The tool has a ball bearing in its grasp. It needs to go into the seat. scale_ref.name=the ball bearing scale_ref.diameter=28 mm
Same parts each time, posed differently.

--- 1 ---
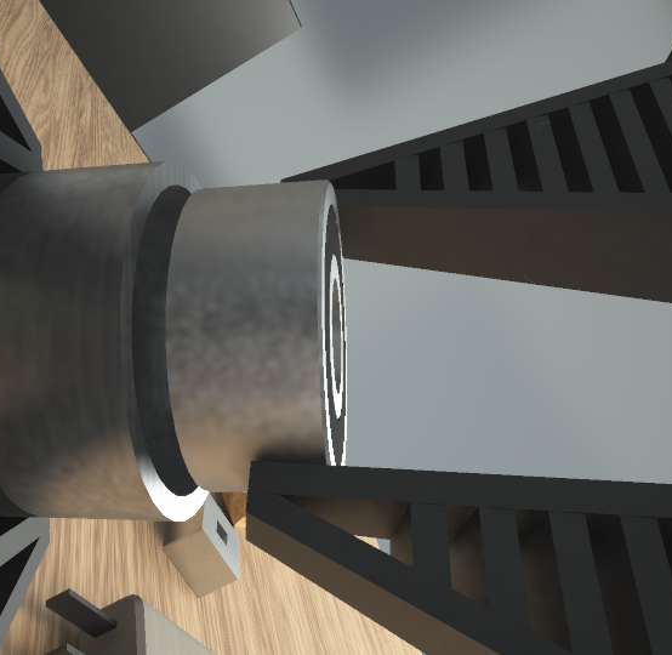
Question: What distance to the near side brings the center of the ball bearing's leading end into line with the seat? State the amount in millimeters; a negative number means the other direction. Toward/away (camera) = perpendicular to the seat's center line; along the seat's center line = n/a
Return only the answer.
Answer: 0.0
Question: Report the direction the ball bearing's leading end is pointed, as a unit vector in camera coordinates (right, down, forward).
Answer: [-0.98, 0.03, 0.19]

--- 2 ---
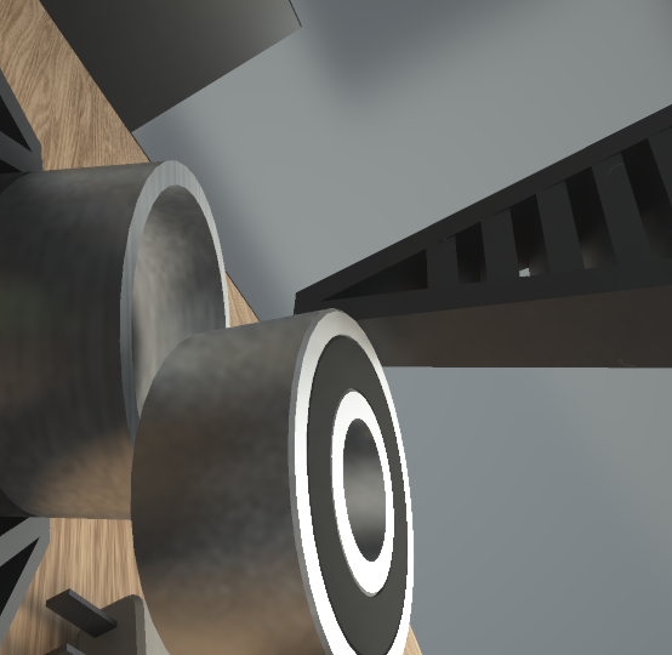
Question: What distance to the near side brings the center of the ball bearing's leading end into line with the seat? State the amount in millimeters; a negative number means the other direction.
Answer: -5.1
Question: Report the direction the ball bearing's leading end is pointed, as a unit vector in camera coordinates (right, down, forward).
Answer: [-0.90, 0.17, 0.41]

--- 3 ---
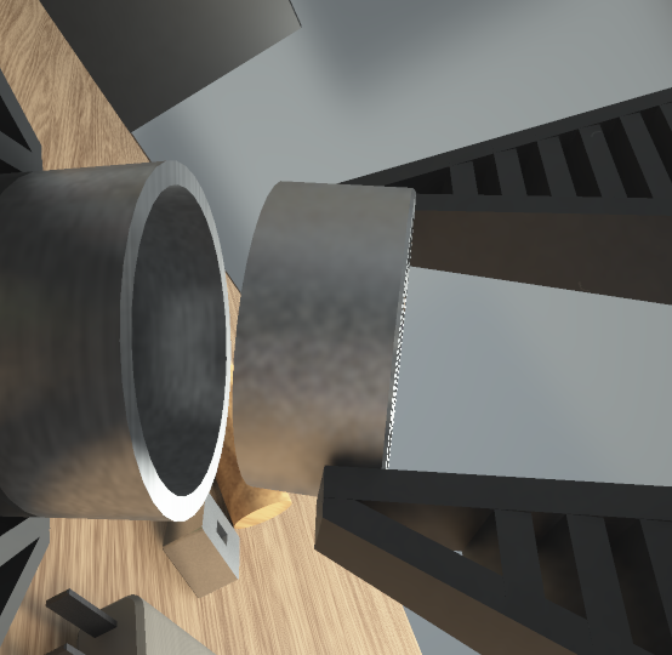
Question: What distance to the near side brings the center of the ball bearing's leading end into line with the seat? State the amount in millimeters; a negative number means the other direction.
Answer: 0.3
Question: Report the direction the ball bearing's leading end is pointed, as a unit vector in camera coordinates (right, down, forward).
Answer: [-0.97, -0.10, 0.22]

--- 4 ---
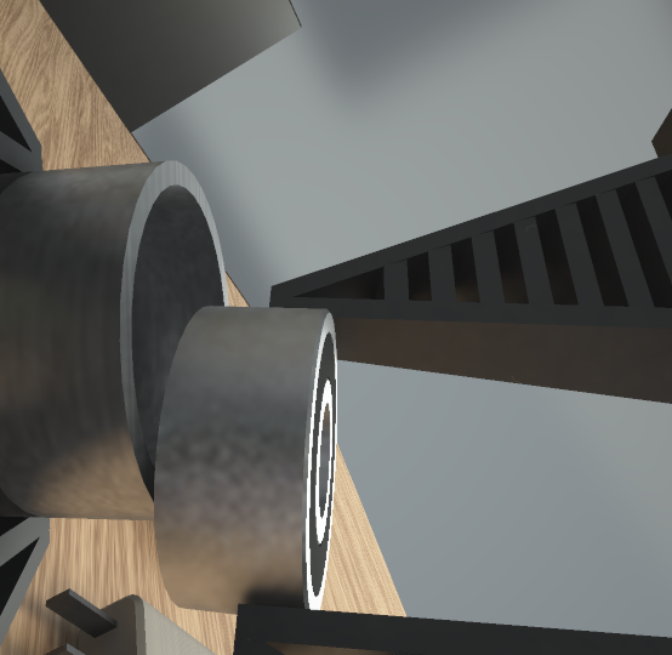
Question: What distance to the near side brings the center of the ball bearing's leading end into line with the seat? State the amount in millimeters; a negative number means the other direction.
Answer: 1.9
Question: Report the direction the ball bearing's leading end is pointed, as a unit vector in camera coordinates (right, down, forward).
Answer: [-0.98, -0.03, 0.19]

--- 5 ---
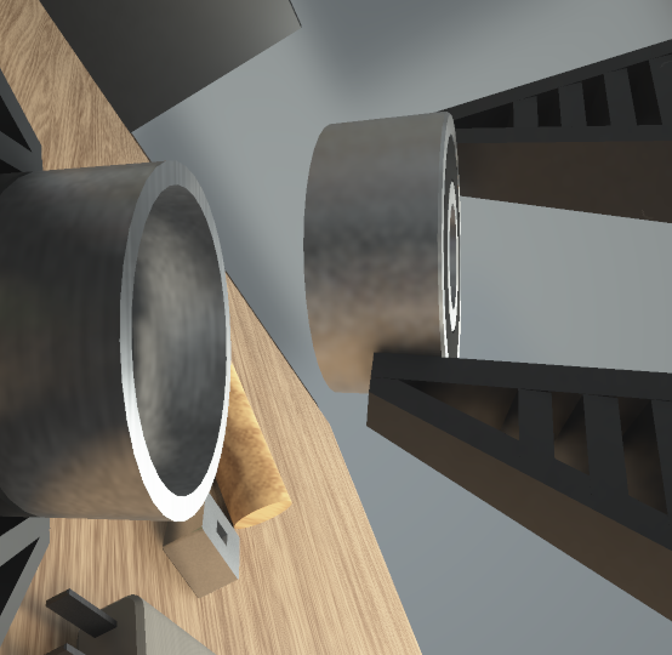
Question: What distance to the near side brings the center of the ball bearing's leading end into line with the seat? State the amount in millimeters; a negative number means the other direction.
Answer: 10.4
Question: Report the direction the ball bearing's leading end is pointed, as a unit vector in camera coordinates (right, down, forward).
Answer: [-0.94, 0.00, 0.34]

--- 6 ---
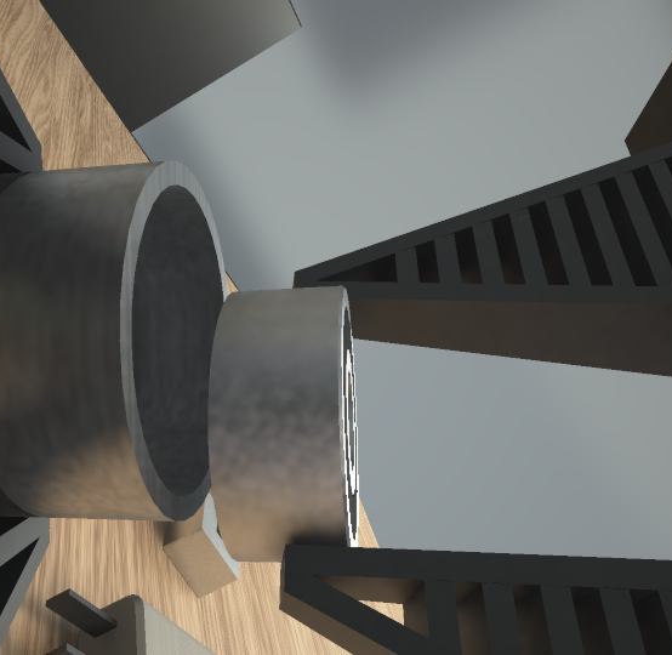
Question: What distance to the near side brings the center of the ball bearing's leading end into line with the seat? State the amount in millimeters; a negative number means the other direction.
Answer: 9.0
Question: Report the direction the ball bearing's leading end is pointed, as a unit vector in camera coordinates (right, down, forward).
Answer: [-0.98, 0.04, 0.18]

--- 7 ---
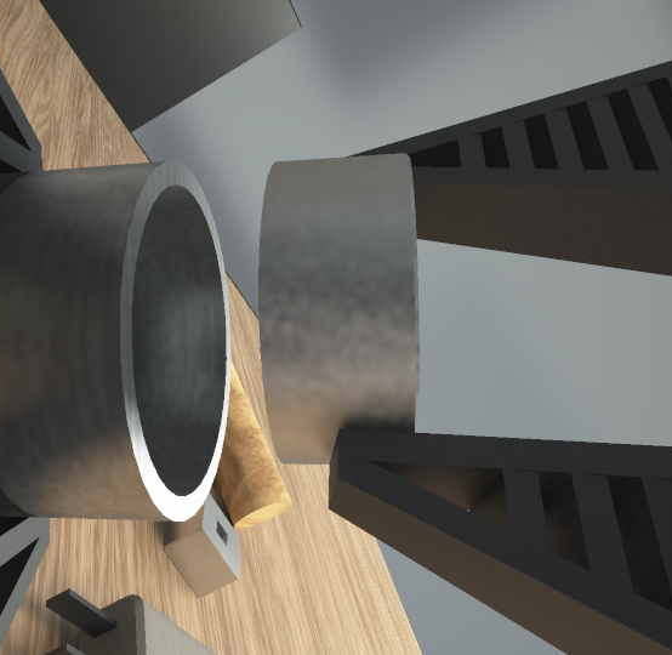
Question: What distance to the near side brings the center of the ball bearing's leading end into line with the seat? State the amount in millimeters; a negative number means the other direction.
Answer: 1.4
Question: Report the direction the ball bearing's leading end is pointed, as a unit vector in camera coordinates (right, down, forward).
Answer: [-0.98, 0.02, 0.18]

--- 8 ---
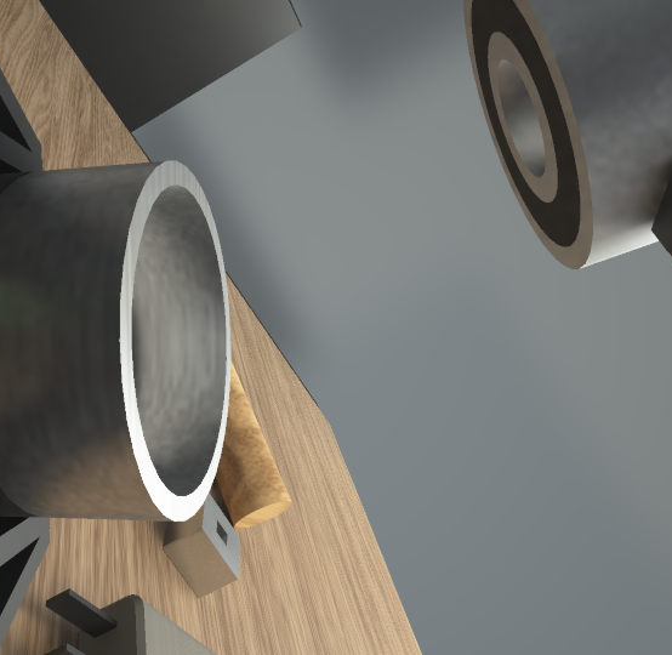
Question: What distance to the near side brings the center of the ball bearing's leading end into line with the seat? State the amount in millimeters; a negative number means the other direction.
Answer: 3.4
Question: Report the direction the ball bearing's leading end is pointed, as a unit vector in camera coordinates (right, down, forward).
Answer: [-0.92, 0.34, 0.21]
